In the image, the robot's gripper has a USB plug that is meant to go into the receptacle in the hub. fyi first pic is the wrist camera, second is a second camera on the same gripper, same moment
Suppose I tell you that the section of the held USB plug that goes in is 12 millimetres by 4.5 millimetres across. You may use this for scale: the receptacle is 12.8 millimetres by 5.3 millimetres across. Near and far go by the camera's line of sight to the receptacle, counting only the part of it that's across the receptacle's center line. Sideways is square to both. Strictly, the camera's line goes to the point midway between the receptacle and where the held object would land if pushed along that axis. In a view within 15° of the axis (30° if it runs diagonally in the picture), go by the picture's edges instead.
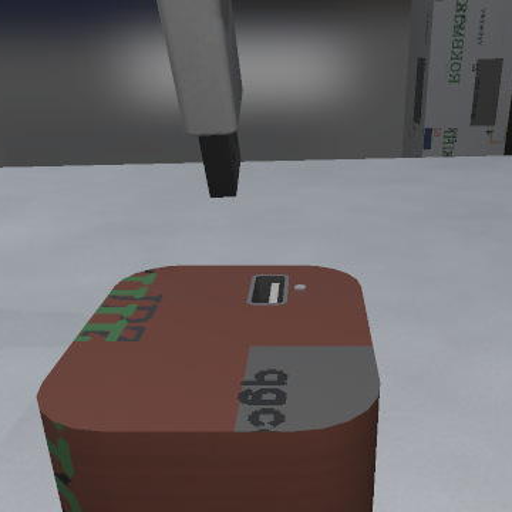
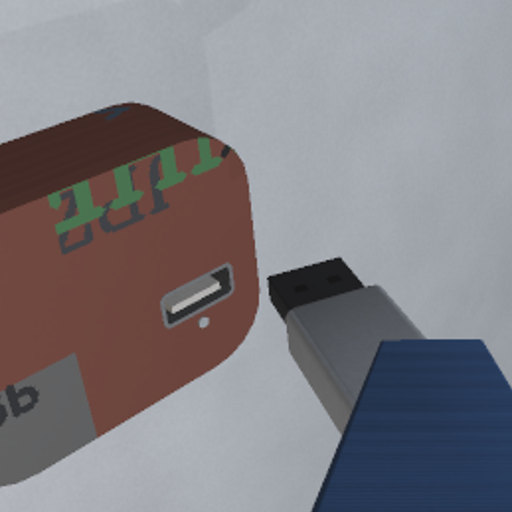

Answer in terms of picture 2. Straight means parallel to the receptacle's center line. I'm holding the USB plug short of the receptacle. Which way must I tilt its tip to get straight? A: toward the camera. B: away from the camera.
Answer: A
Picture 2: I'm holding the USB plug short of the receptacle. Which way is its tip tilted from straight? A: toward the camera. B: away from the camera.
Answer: B
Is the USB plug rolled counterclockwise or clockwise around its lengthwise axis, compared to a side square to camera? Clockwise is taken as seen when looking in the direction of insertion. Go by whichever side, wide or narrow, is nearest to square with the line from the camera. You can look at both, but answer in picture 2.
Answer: Clockwise
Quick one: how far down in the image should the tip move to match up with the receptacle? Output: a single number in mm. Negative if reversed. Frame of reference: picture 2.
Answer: 11.1
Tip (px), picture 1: (226, 177)
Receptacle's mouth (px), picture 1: (268, 288)
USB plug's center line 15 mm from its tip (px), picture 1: (212, 94)
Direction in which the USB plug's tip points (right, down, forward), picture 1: [0.05, 0.67, 0.74]
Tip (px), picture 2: (305, 278)
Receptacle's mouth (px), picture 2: (198, 295)
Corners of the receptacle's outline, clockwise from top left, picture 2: (163, 299), (228, 265), (231, 291), (168, 325)
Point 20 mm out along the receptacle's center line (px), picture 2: (278, 349)
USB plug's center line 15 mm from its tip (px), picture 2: (343, 329)
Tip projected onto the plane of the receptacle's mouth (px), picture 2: (234, 236)
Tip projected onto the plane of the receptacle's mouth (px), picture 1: (231, 272)
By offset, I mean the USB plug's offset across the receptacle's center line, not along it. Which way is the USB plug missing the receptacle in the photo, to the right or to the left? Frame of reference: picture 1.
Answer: It's missing it to the left.
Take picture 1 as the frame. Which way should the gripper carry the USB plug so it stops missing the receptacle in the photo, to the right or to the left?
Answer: It should carry it to the right.
